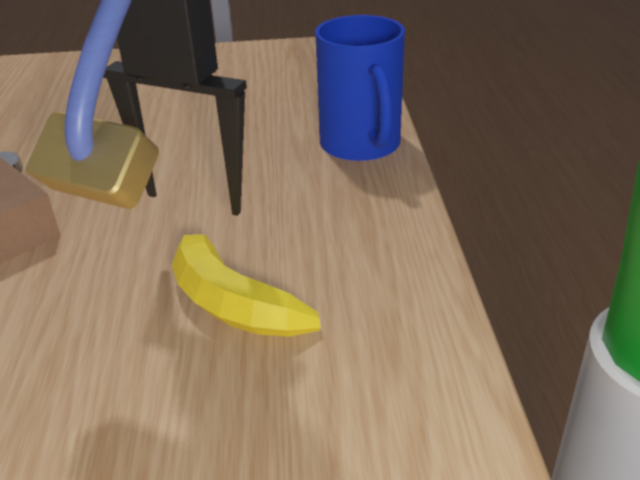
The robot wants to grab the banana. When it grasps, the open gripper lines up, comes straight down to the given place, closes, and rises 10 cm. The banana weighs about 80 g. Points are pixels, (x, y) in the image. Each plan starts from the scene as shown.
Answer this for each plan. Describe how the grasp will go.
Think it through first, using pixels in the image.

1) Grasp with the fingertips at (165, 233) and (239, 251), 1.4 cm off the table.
Way in: clear.
The fingers overlap it by 0.8 cm from their tips.
They meet a corner or a slope.
That's too steep for friction to hold.
Answer: It slips out of the fingers as they lift.

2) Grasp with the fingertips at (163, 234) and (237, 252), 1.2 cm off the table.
Way in: clear.
The fingers overlap it by 1.0 cm from their tips.
They meet a corner or a slope.
That's too steep for friction to hold.
Answer: It slips out of the fingers as they lift.

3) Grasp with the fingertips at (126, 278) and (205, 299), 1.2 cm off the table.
Way in: a finger hits the banana at (204, 277).
Answer: A finger hits the banana on the way in.
